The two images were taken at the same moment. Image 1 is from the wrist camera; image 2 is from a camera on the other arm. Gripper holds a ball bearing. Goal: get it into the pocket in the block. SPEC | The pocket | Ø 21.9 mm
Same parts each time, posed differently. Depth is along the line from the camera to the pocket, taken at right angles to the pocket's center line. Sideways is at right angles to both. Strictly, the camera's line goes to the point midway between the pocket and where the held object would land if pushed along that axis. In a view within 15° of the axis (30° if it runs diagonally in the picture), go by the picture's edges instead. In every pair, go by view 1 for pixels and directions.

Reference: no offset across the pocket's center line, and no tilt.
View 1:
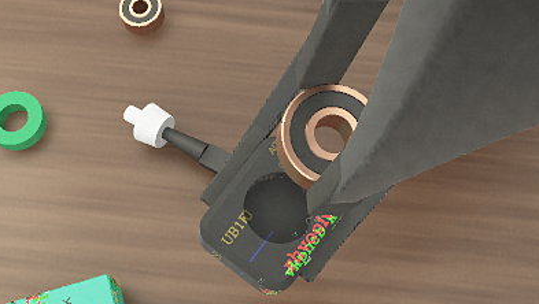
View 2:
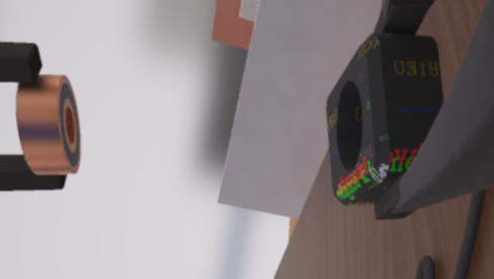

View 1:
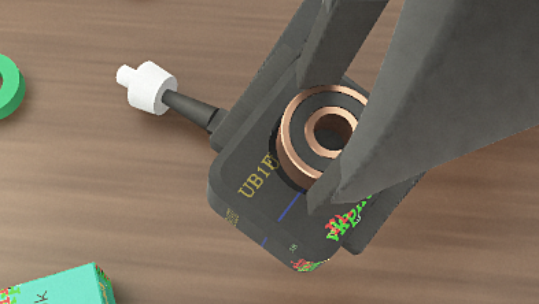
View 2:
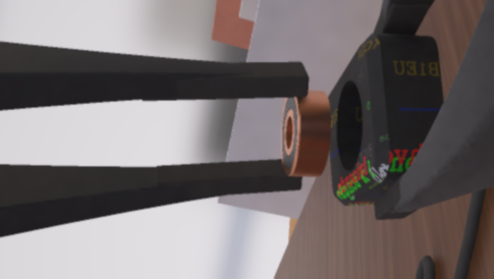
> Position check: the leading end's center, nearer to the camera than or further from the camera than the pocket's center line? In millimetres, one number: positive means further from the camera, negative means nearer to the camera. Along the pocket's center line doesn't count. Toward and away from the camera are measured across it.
-2

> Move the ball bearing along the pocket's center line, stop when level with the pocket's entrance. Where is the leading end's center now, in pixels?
(319, 158)

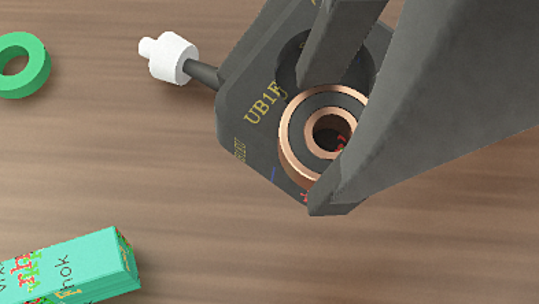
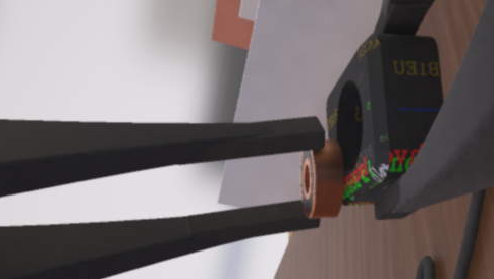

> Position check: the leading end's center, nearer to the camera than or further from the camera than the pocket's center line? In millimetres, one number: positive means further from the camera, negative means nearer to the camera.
-16

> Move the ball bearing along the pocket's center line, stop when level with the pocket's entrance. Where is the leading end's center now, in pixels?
(327, 148)
